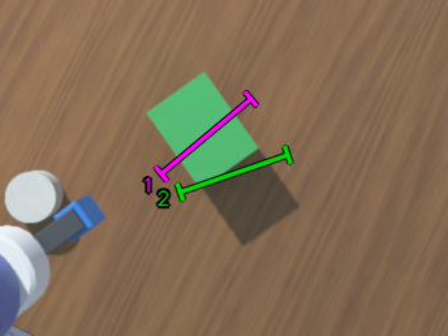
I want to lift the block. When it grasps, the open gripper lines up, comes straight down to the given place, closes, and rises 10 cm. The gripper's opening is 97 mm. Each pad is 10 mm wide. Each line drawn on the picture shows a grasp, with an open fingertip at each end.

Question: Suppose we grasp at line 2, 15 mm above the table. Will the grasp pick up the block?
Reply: No.
